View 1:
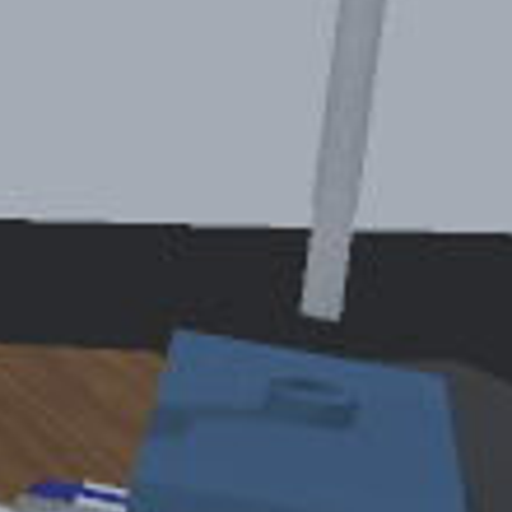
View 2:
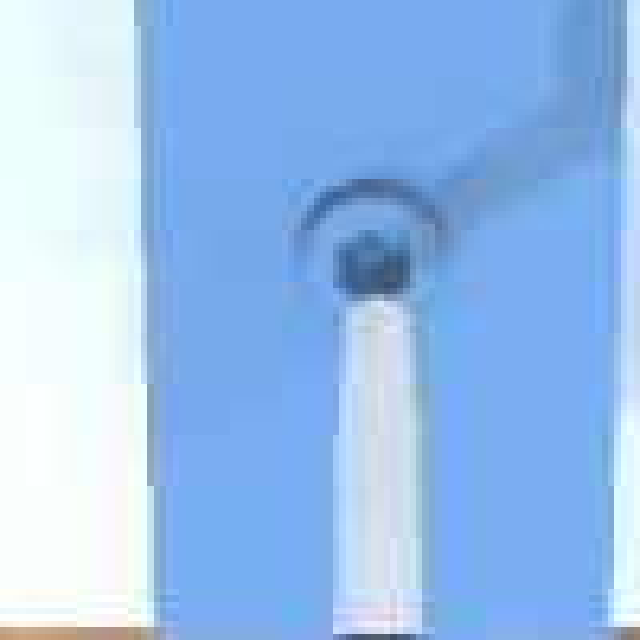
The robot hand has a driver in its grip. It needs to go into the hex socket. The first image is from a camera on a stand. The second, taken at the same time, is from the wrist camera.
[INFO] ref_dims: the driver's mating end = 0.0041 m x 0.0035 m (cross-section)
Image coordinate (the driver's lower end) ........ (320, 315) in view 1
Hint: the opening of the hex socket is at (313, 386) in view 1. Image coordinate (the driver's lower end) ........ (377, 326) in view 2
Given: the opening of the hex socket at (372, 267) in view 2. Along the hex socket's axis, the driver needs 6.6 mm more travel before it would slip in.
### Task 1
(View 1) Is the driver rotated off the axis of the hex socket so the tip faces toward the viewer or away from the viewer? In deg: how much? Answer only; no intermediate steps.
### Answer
0°

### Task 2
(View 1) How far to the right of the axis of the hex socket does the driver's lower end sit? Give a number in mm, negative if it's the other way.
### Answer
-0.3

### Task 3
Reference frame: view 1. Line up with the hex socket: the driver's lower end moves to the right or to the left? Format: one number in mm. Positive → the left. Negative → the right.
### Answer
-0.3
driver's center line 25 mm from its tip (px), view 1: (355, 49)
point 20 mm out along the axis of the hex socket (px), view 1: (342, 174)
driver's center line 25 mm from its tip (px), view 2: (378, 578)
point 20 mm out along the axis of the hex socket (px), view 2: (371, 450)
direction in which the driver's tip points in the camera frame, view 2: [0.00, -0.35, 0.94]
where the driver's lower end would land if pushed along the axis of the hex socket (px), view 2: (377, 269)
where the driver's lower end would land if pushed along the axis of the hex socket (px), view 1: (310, 385)

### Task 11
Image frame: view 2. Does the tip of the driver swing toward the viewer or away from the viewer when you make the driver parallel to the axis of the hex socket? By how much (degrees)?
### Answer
0°
